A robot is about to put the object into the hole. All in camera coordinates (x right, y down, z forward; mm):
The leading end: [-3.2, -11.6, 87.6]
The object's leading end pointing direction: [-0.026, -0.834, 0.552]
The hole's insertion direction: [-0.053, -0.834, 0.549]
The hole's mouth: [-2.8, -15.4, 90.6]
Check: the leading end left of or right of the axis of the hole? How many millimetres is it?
Left, 1 mm

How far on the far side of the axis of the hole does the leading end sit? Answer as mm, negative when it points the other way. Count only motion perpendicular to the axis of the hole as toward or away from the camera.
0

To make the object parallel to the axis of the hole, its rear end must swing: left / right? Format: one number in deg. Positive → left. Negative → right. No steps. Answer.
-2
